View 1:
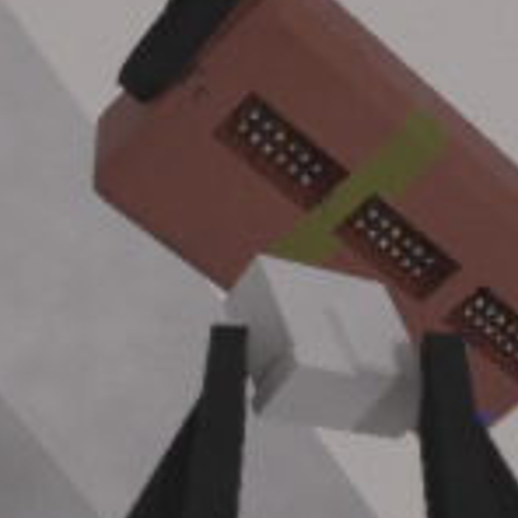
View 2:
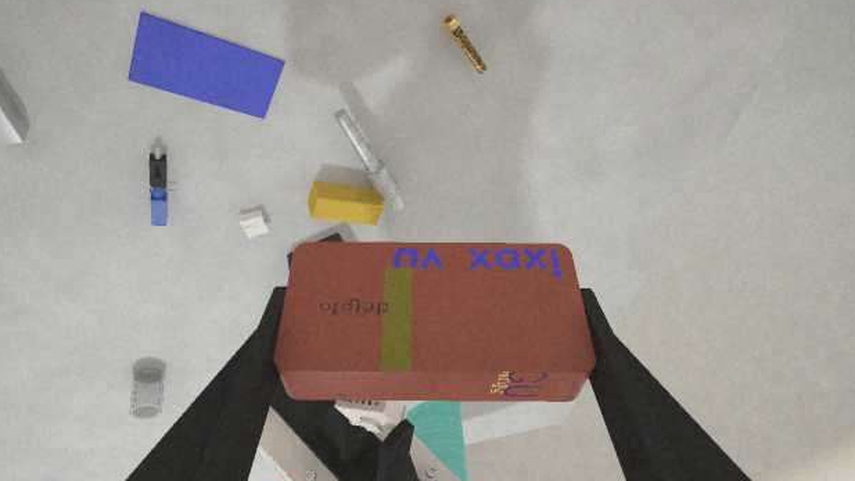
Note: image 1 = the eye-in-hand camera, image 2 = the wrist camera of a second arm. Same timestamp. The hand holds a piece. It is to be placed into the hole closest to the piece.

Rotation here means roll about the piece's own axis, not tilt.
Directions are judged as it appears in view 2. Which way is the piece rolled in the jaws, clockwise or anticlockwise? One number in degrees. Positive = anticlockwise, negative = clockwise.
32
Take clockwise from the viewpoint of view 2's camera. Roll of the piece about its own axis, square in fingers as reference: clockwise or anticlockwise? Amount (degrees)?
Anticlockwise, 32°
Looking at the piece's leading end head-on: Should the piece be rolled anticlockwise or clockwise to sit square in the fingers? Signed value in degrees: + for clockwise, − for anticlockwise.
32
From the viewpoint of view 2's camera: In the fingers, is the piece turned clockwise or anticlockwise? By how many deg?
Anticlockwise, 32°
